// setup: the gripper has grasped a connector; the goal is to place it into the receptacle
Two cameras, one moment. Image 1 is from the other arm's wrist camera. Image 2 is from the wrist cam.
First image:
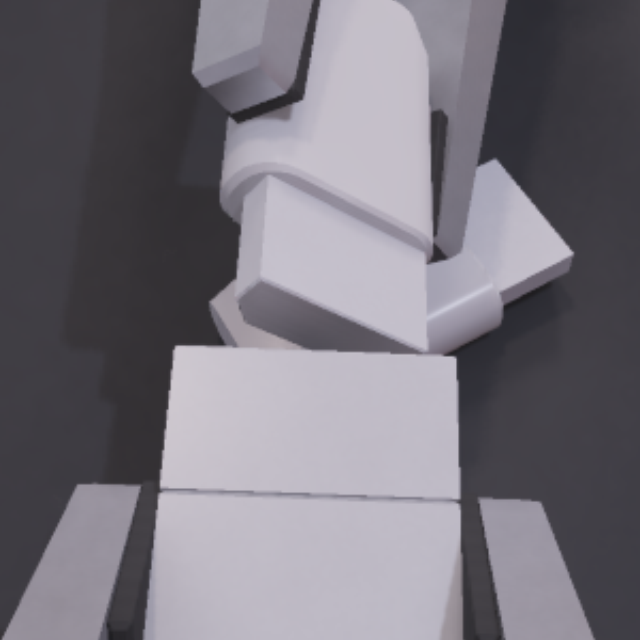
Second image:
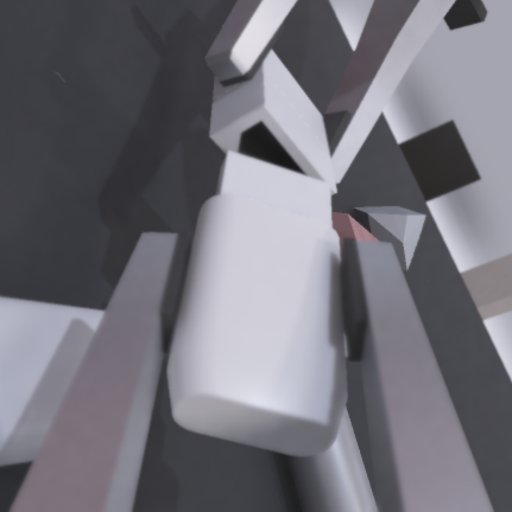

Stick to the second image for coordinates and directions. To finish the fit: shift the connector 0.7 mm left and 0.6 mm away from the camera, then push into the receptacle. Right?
No. That move goes the wrong way. Tilt the connector's rear end 5° right and 3° towards the camera, pivoting on its leading end. Twist it 35° clockwise, as seen from its rear end. Shift the connector 0.7 mm right and 0.6 mm away from the camera. Then slide it straight in.
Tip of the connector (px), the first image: [325, 333]
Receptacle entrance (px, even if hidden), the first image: [314, 379]
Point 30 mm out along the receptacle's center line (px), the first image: [325, 130]
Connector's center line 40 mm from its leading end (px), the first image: [335, 52]
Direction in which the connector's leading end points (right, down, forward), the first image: [-0.02, 0.84, -0.55]
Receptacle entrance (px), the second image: [275, 166]
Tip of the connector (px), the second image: [272, 180]
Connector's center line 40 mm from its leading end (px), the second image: [259, 366]
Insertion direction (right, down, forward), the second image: [-0.03, -0.57, 0.82]
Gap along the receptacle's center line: 5.2 mm
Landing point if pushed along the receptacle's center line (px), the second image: [271, 164]
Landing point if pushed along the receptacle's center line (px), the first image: [323, 380]
